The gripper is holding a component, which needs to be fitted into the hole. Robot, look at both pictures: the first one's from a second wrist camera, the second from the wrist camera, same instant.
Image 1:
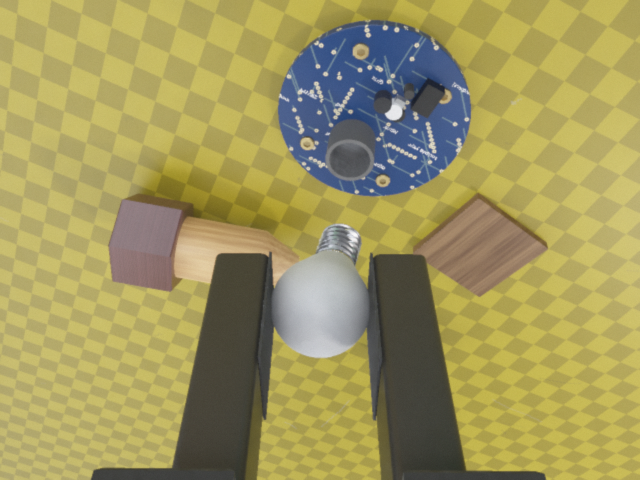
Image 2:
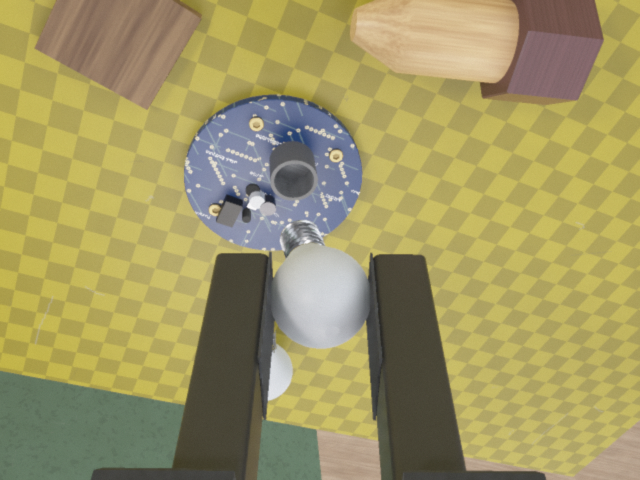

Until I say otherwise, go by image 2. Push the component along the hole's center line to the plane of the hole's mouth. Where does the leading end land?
x=292, y=171

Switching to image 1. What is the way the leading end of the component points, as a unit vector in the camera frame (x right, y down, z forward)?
[0.23, -0.66, 0.72]

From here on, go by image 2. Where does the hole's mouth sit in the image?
x=294, y=181

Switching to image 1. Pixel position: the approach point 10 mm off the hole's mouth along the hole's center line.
x=347, y=178

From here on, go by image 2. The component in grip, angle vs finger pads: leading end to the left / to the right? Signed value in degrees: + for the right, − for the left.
-13

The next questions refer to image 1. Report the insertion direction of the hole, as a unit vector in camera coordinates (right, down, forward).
[0.11, -0.65, 0.75]

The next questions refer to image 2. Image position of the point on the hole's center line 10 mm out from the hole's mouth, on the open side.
x=296, y=197

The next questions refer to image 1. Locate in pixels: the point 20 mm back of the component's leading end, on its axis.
x=326, y=287

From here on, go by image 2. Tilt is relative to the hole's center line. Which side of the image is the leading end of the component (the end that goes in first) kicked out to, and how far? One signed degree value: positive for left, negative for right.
7°

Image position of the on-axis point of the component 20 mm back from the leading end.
x=314, y=279

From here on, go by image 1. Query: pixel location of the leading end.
x=342, y=237

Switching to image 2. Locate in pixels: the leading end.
x=299, y=235

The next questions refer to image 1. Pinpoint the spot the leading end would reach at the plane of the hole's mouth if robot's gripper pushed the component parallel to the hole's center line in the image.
x=350, y=170

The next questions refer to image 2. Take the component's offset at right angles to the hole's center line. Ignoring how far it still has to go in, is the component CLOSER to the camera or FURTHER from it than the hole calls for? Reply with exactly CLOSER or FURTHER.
CLOSER

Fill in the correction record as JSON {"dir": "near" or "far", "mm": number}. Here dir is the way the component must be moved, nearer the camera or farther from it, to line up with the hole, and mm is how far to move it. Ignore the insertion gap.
{"dir": "far", "mm": 4}

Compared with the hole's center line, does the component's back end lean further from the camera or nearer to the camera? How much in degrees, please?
1° nearer

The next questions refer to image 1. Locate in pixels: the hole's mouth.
x=349, y=160

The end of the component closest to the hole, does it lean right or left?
It leans right.
